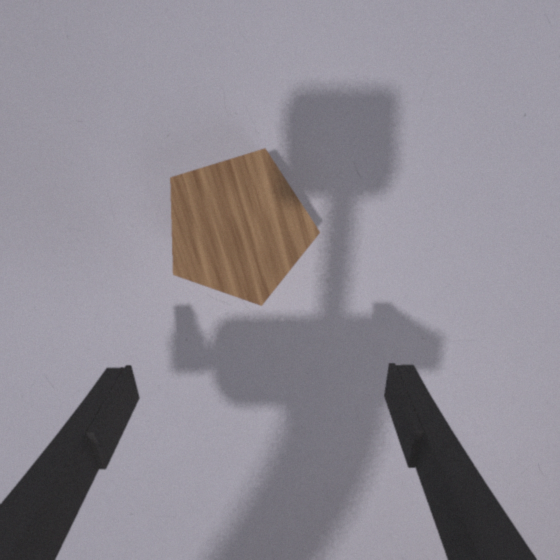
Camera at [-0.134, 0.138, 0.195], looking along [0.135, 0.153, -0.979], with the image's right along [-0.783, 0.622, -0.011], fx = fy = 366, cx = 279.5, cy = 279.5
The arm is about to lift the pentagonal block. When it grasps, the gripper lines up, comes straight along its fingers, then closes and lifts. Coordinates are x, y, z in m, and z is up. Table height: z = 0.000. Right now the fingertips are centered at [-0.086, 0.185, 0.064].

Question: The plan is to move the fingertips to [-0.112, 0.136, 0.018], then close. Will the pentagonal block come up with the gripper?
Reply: Yes

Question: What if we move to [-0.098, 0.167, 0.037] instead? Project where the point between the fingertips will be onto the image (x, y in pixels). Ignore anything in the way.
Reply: [262, 308]

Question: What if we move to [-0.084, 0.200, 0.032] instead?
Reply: [281, 373]

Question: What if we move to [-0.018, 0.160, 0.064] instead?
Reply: [90, 431]
